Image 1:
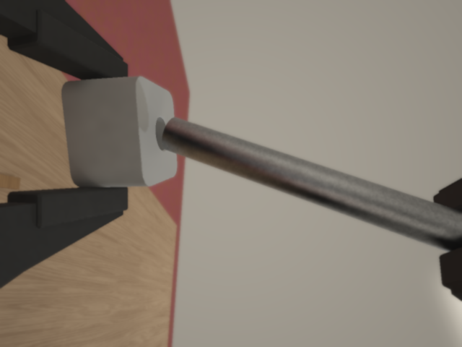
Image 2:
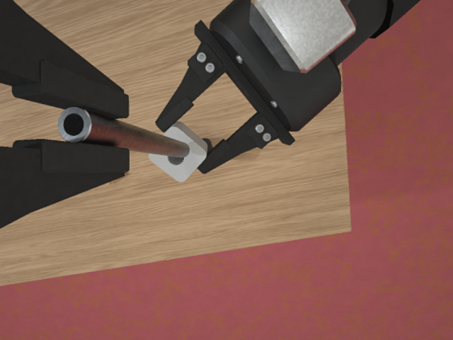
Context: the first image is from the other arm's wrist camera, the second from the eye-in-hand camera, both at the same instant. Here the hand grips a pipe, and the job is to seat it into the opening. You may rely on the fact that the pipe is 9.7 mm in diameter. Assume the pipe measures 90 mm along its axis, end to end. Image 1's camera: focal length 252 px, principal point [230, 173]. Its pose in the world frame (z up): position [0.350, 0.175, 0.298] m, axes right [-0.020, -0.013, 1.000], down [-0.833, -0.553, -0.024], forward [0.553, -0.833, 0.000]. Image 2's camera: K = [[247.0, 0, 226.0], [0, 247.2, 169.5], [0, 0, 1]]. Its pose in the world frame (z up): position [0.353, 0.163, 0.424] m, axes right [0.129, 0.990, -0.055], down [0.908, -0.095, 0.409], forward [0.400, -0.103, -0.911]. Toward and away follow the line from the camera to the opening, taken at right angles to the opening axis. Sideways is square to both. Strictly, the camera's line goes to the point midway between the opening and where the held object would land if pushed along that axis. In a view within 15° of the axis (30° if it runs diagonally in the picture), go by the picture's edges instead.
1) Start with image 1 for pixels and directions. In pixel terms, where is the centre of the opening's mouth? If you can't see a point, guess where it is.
[162, 133]
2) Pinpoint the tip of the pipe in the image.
[171, 133]
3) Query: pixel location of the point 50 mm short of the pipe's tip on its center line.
[350, 195]
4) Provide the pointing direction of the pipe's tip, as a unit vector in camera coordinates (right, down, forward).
[-0.92, -0.33, 0.20]
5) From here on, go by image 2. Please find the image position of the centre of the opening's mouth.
[175, 157]
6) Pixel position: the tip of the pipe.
[182, 150]
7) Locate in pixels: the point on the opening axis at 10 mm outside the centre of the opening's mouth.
[173, 162]
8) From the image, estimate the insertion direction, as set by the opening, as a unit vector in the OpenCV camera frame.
[-0.03, -0.34, 0.94]
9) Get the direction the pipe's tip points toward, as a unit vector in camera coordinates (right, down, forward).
[0.13, -0.01, 0.99]
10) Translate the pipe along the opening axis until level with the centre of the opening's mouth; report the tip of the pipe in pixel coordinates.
[183, 147]
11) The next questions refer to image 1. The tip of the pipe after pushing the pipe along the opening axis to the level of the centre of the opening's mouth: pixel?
[151, 134]
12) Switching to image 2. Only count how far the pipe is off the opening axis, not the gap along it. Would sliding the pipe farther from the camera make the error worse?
No
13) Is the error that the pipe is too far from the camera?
No
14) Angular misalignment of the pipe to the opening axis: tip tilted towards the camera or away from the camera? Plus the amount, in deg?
away, 12.4 degrees
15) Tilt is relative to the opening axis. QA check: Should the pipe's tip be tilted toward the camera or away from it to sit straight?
The tip should be tilted 12.4° toward the camera.
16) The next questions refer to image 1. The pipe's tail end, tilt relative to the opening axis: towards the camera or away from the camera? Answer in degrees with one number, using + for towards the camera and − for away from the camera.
9.5
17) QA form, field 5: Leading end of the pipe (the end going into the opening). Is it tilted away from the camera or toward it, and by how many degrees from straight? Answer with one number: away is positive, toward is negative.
9.5°
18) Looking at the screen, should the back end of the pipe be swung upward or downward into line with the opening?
upward
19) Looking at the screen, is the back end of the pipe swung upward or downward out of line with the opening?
downward
